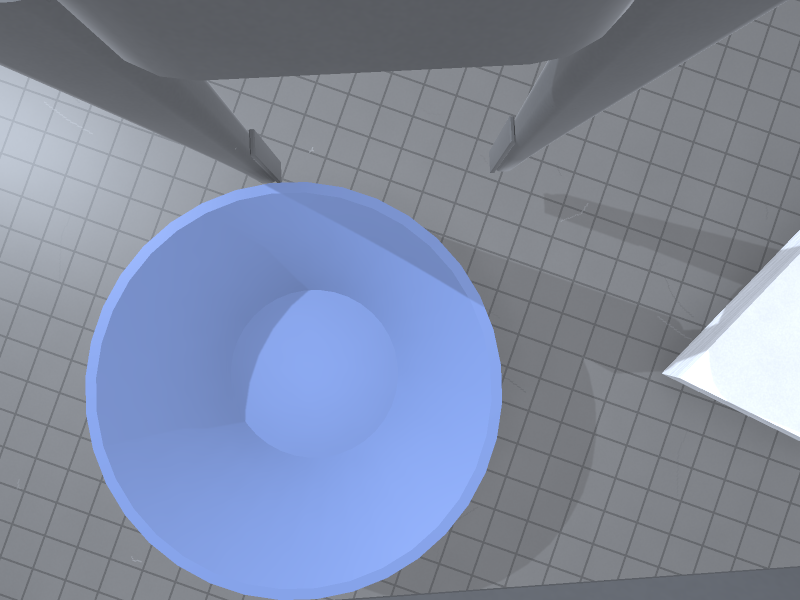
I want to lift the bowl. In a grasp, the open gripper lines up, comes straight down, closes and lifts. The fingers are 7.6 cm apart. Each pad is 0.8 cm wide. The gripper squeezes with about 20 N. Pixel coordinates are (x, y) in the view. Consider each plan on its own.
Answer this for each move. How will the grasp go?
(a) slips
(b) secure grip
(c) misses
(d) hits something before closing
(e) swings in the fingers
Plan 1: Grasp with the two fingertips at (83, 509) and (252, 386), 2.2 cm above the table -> e
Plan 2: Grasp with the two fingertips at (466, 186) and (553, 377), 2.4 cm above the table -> c
